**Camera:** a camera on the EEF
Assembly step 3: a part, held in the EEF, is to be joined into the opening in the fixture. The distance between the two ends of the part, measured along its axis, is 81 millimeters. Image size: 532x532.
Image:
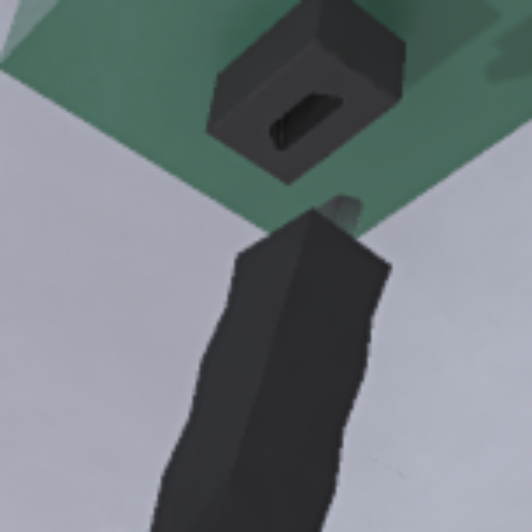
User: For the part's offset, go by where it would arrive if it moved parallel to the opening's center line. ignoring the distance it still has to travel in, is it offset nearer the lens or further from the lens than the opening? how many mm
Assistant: further from the lens, 6.3 mm

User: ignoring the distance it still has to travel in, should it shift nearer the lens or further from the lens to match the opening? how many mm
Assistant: nearer the lens, 6.3 mm

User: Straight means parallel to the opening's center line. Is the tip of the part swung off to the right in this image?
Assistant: Yes.

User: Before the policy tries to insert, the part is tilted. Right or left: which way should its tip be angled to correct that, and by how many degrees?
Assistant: Left, 7 degrees

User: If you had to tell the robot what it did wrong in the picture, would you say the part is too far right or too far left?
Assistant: I'd say it's too far right.

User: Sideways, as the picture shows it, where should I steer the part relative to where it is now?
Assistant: Further left

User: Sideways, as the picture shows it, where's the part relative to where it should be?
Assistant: Too far right

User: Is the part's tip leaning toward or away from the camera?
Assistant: It's leaning toward the camera.
